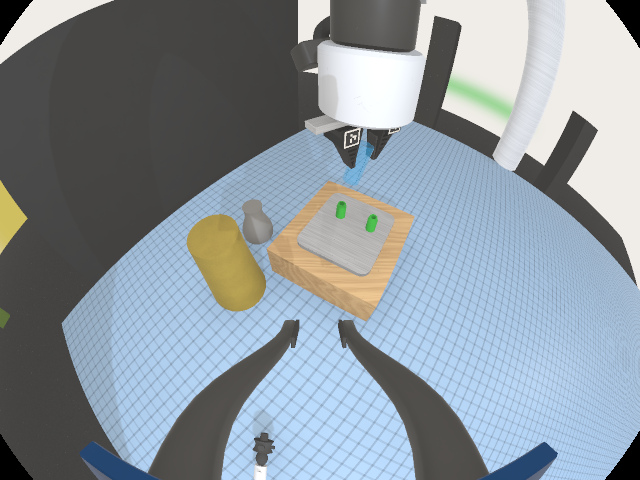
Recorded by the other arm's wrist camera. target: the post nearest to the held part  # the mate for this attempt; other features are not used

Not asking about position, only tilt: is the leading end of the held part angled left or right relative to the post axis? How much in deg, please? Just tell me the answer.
left, 13 deg
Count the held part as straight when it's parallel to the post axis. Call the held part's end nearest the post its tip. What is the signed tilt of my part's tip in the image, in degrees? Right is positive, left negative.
-13°
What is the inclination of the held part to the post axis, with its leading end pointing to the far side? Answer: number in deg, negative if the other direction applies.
-9
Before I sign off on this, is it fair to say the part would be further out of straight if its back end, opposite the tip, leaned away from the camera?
Yes
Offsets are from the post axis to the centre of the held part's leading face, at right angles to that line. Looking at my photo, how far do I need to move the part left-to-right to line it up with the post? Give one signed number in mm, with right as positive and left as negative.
-5.0 mm
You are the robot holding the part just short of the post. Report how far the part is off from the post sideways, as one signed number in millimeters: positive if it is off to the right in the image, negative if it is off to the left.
+5.0 mm
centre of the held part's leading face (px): (350, 180)
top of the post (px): (342, 203)
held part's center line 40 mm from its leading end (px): (365, 145)
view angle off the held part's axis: 63 deg
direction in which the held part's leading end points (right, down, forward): [-0.27, 0.68, 0.68]
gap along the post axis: 29.0 mm
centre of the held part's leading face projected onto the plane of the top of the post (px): (347, 201)
